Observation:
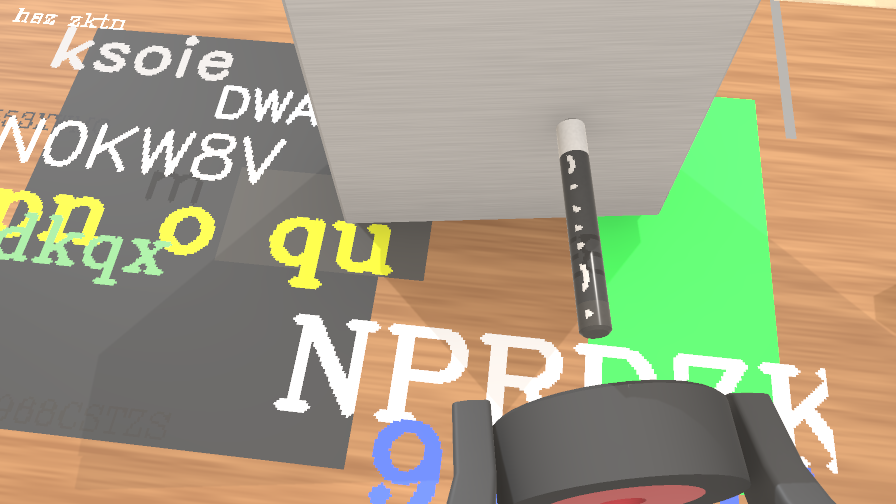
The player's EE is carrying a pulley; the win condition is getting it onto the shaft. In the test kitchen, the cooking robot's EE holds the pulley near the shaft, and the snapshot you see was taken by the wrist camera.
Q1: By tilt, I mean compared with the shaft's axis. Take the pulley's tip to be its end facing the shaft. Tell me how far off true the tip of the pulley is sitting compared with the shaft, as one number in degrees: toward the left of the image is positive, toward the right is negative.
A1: 4°

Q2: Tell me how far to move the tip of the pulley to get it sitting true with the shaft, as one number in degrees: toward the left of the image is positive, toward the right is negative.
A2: -4°

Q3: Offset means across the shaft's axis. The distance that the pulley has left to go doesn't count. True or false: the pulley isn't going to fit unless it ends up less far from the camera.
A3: False

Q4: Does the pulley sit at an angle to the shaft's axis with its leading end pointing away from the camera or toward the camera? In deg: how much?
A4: away, 1°
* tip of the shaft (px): (596, 334)
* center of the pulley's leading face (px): (605, 418)
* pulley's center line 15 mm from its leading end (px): (621, 499)
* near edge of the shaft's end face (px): (595, 329)
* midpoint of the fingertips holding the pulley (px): (605, 411)
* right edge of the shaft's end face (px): (609, 332)
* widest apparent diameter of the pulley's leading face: 239 px
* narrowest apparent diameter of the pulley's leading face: 63 px
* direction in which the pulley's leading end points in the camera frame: [-0.08, -0.87, 0.48]
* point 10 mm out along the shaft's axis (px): (601, 381)
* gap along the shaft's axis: 17.7 mm
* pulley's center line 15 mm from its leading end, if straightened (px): (615, 500)
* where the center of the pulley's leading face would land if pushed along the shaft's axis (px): (594, 331)
